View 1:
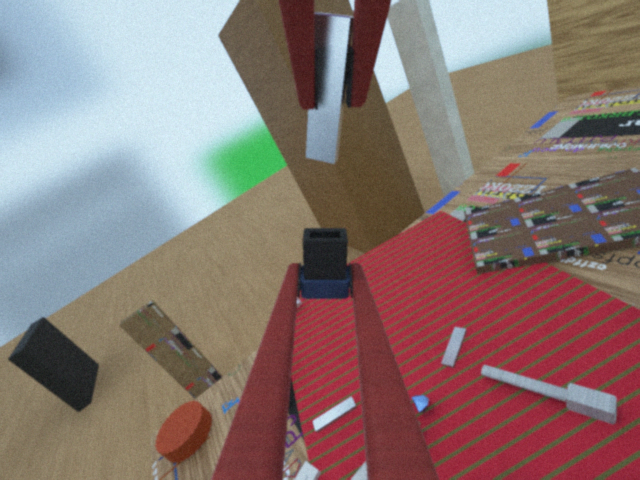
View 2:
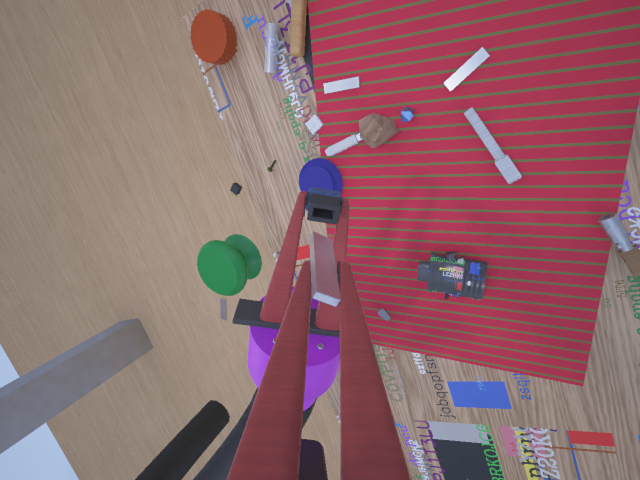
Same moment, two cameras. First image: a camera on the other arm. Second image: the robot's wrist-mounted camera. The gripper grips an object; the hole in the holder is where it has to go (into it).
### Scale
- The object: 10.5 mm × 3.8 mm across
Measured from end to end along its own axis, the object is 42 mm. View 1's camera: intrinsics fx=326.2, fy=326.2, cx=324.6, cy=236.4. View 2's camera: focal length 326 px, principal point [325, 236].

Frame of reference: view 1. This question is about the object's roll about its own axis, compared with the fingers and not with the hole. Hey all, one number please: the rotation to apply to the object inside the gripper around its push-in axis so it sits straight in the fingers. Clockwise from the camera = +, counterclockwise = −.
-28°
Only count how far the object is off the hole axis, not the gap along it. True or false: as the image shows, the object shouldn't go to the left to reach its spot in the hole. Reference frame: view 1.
True
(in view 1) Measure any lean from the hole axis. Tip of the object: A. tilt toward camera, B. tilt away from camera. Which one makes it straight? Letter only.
A
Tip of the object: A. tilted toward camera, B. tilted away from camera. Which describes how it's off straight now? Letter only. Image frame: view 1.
B
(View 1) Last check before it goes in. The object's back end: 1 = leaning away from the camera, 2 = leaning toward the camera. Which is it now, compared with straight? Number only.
2
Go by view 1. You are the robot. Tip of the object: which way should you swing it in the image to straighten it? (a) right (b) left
a
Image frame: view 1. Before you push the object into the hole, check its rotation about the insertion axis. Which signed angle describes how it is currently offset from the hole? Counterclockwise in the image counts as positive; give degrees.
-19°
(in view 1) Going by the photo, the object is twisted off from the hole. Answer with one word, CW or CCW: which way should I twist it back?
CCW
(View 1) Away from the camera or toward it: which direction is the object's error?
Toward the camera.
